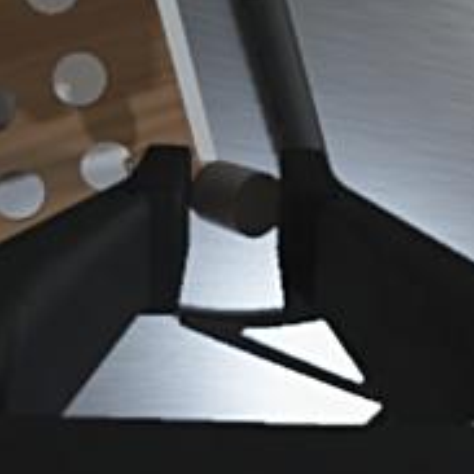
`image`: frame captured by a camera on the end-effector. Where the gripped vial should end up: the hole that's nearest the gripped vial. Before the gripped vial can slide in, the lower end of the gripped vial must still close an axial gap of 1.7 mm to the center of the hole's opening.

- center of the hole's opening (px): (107, 167)
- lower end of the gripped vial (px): (127, 162)
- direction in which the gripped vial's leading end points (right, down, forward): [-0.62, -0.21, 0.76]
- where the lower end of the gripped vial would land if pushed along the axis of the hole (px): (126, 160)
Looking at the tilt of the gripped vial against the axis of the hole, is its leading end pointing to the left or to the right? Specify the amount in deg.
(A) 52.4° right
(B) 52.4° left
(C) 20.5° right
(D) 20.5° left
D
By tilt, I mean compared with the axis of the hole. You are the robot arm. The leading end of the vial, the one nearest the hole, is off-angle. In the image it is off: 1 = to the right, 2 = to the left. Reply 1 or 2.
2
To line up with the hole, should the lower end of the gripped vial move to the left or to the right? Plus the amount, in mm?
3.9 mm left
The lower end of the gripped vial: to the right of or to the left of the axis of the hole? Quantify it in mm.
3.9 mm right
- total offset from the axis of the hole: 4.1 mm
